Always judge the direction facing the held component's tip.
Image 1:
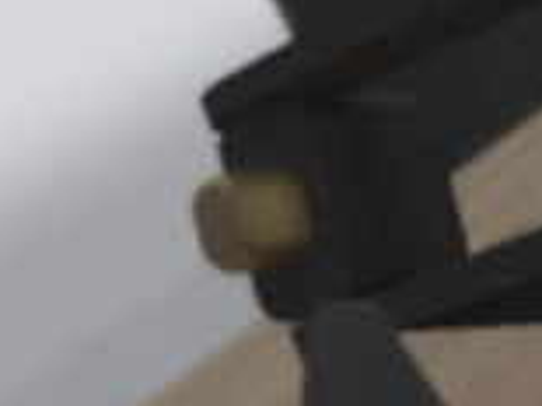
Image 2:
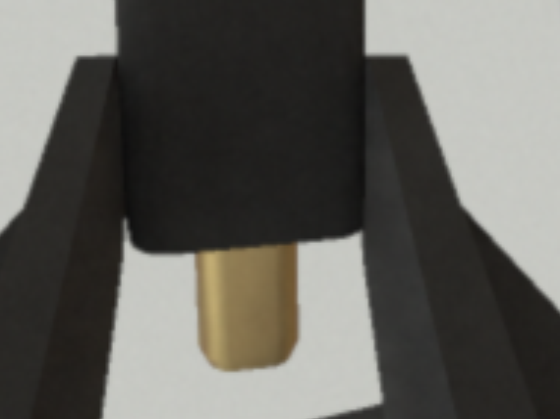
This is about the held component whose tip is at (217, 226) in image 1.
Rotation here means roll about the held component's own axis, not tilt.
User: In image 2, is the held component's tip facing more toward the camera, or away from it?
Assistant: Away
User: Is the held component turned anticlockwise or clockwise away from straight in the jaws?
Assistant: Clockwise
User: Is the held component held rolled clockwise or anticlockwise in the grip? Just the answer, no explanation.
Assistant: Clockwise
